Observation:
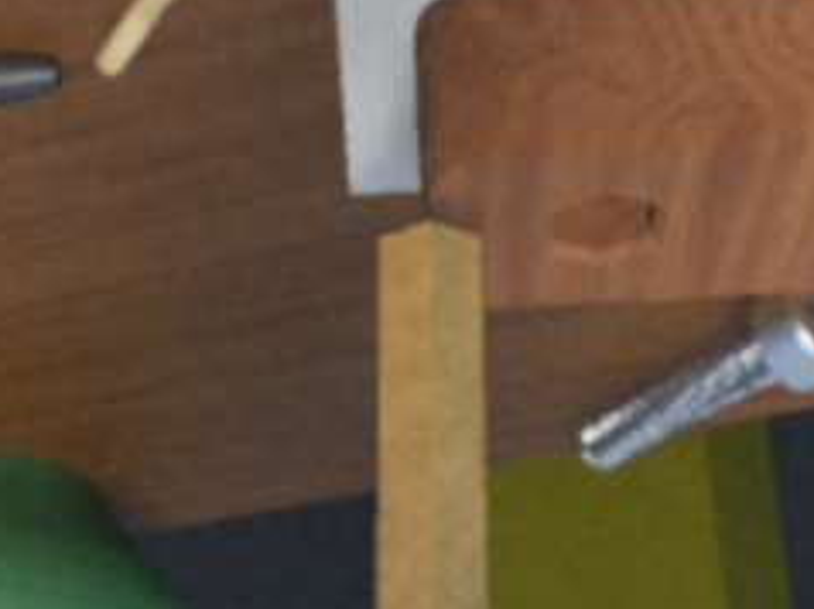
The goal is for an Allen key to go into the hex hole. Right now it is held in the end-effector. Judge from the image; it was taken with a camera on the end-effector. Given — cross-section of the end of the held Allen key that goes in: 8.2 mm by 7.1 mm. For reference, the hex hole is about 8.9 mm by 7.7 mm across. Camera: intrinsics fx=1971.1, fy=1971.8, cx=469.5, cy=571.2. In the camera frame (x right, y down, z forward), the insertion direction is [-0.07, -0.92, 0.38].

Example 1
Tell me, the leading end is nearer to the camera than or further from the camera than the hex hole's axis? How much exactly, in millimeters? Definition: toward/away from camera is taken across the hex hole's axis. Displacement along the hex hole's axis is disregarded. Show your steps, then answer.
Leading end at [430, 247], hex hole at [605, 231]
Gap along the axis ≈ 6.9 mm
Pushed straight in, it lands at [424, 165]
Its miss has a component of 82.5 px nearer to the camera
Scale that way ≈ 7.28 px/mm
Offset = 82.5 / 7.28 = 11.3 mm
=> nearer, 11.3 mm

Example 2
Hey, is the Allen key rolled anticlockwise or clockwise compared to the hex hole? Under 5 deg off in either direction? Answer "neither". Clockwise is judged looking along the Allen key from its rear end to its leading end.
neither

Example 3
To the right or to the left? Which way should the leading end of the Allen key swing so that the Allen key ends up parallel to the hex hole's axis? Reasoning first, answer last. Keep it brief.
Leading end at [430, 247]
20 mm back along its center line: [431, 502]
If it were straight, that would be at [447, 501]
The difference has a component of 15.7 px to the left
At about 14.74 px/mm, that's 15.7 / 14.74 = 1.1 mm
Its rear end leans asin(1.1 / 20) = 3° that way, so its leading end points to the right
=> left

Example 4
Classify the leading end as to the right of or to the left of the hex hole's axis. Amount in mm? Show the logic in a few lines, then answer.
Leading end at [430, 247], hex hole at [605, 231]
Gap along the axis ≈ 6.9 mm
Pushed straight in, it lands at [424, 165]
Its miss has a component of 173.9 px to the left
Scale that way ≈ 13.28 px/mm
Offset = 173.9 / 13.28 = 13.1 mm
=> left, 13.1 mm

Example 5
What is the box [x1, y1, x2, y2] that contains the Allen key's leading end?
[387, 222, 473, 271]

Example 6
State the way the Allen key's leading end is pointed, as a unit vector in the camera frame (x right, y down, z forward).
[-0.01, -0.93, 0.38]
